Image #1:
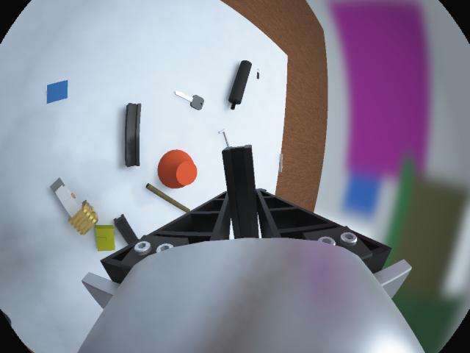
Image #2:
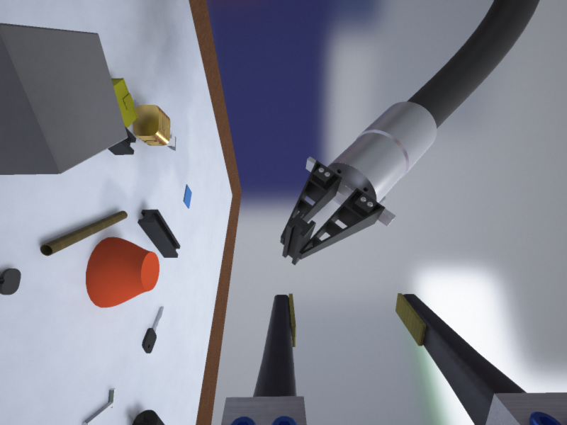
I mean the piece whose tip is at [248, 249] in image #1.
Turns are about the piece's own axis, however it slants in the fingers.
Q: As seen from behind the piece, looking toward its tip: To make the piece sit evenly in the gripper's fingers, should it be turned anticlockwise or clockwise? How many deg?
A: anticlockwise, 4°
